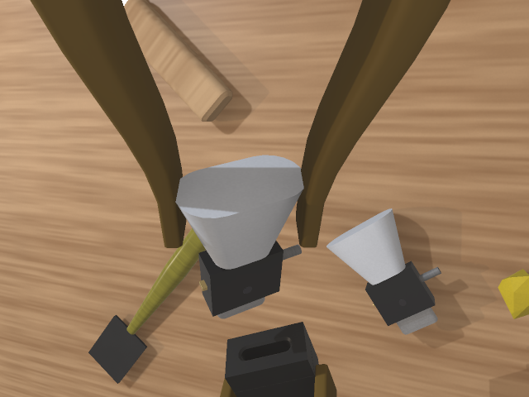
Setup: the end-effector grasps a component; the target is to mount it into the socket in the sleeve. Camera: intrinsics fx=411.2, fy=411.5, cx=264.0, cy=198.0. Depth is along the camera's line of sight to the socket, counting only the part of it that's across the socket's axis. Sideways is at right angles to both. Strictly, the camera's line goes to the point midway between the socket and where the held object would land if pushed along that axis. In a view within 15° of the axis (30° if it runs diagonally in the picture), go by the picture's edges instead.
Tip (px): (241,307)
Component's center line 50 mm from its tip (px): (241,201)
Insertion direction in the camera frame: [0.31, 0.80, 0.52]
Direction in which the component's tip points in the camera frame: [-0.04, 0.77, 0.64]
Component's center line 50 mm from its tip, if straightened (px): (183,197)
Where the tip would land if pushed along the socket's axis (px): (257,339)

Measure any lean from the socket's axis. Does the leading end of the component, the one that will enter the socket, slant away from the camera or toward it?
away

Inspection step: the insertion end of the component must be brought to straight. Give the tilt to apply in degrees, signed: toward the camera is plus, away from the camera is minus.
14°

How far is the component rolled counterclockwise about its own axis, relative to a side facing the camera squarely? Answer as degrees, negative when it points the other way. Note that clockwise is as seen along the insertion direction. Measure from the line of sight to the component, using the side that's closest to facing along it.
+24

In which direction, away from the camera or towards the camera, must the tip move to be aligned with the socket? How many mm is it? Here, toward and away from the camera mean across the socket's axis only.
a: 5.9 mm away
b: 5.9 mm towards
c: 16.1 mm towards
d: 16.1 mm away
b

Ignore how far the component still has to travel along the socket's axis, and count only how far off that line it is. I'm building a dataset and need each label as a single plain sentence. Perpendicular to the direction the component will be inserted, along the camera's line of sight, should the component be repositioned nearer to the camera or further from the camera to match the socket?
It should be repositioned nearer to the camera.

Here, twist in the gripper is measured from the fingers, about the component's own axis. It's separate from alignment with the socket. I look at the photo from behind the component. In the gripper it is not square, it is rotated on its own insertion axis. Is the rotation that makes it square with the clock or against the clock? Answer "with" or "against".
with

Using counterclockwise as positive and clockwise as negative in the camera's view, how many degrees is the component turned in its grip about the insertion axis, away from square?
+24°

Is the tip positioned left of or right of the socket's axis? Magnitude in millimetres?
Left, 0.8 mm

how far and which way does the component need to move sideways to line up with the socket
0.8 mm right

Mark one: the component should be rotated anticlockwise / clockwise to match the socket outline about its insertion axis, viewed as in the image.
clockwise

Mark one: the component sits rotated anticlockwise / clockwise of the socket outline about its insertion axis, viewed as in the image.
anticlockwise

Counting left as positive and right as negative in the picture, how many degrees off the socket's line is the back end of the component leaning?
-16°

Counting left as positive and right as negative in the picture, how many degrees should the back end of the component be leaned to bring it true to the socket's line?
16°
